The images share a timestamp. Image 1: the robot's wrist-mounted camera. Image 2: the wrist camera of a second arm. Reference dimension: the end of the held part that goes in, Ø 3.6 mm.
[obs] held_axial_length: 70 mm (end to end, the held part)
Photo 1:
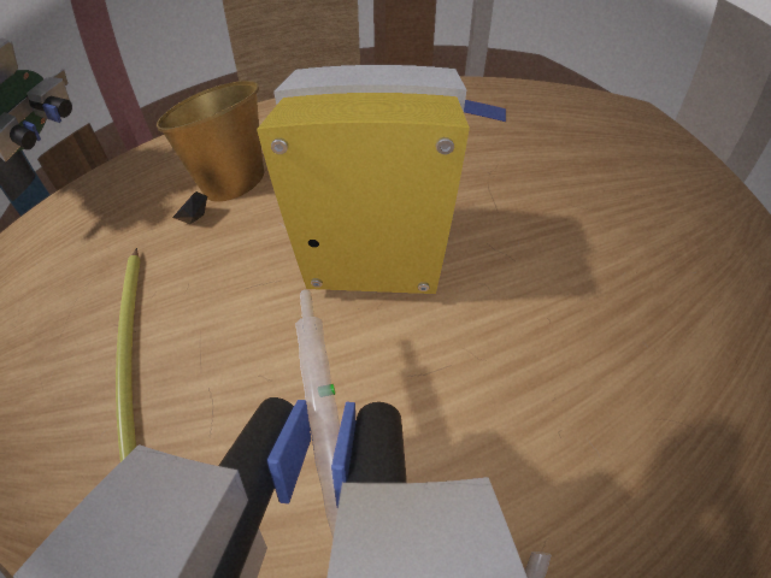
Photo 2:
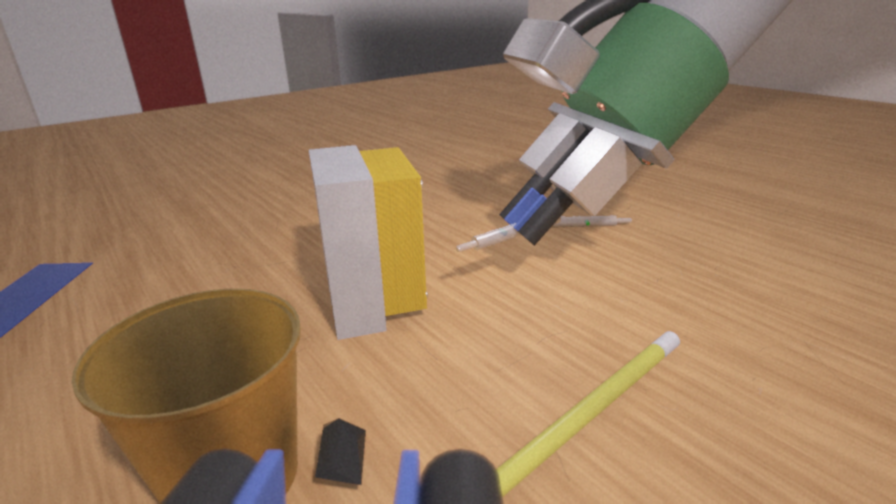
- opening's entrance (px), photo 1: (313, 243)
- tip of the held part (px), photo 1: (305, 292)
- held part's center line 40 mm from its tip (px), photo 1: (323, 421)
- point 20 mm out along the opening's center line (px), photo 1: (301, 291)
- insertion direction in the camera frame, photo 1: [0.05, -0.82, 0.57]
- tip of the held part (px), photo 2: (457, 249)
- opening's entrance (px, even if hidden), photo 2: (421, 254)
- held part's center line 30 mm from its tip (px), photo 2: (502, 234)
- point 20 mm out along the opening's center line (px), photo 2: (458, 248)
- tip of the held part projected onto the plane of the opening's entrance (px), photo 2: (420, 254)
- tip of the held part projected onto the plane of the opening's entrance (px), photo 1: (316, 245)
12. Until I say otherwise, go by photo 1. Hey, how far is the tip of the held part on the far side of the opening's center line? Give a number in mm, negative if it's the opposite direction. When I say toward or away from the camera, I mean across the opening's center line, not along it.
0.4
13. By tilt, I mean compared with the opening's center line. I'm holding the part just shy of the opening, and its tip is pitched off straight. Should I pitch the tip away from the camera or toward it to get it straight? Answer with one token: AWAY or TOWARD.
TOWARD
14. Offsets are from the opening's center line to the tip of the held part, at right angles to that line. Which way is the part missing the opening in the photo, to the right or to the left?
It's missing it to the right.
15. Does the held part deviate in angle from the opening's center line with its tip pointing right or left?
left
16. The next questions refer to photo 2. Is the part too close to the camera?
No.
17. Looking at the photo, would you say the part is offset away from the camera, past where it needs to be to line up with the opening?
Yes
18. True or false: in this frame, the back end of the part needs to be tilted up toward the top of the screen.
False
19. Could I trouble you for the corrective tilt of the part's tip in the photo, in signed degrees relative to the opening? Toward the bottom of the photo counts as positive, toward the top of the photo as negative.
-8°
